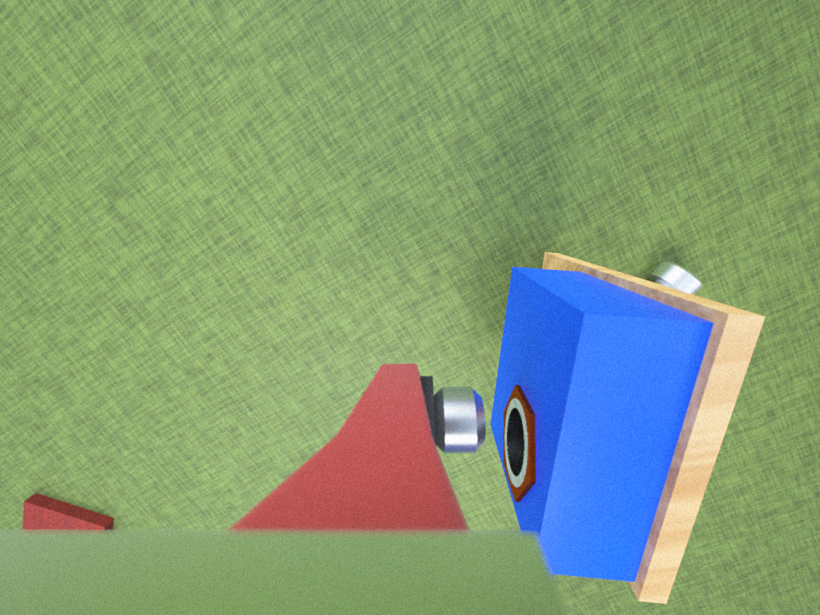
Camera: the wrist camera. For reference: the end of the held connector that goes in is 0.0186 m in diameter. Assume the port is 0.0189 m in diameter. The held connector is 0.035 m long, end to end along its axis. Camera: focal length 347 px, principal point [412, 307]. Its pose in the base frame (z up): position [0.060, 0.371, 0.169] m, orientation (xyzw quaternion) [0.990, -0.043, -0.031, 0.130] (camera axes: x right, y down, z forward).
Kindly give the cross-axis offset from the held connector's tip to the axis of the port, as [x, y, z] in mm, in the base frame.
[-1.0, -6.1, 0.2]
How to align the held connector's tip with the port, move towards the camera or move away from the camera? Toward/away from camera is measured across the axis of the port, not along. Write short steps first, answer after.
Tip at [481, 418], port at [514, 440]
Gap along the axis ≈ 10.5 mm
Pushed straight in, it lands at [517, 422]
Its miss has a component of 3.1 px towards the camera
Scale that way ≈ 0.95 px/mm
Offset = 3.1 / 0.95 = 3.3 mm
Answer: away
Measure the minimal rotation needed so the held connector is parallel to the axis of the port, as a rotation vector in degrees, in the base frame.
[0, -1, -5]
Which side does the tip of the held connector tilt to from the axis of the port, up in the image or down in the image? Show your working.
Tip at [481, 418]
10 mm back along its center line: [447, 419]
If it were straight, that would be at [447, 416]
The difference has a component of 3.2 px down in the image
At about 3.58 px/mm, that's 3.2 / 3.58 = 0.9 mm
Its tail end leans asin(0.9 / 10) = 5° that way, so its tip points up in the image
Answer: up
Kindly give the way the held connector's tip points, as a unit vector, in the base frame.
[1.00, -0.07, -0.02]
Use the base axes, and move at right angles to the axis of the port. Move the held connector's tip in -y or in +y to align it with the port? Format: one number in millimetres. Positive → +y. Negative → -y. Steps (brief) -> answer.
Move down in the image ≈ 5.3 mm, along [-0.13, -0.82, 0.55]
Move away from the camera ≈ 3.2 mm, along [-0.09, -0.55, -0.83]
y: 5.3 × -0.82 + 3.2 × -0.55 = -6.1 mm
Answer: -6.1
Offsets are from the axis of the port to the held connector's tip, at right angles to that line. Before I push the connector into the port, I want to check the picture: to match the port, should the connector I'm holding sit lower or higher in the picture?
lower
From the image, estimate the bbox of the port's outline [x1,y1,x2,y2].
[506, 407, 524, 476]
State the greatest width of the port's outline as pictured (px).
69 px
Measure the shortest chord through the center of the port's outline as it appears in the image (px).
18 px
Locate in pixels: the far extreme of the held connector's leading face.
[478, 419]
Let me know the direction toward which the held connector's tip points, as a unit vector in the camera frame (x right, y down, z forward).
[1.00, -0.02, -0.03]
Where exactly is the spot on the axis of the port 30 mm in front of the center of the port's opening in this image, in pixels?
[413, 432]
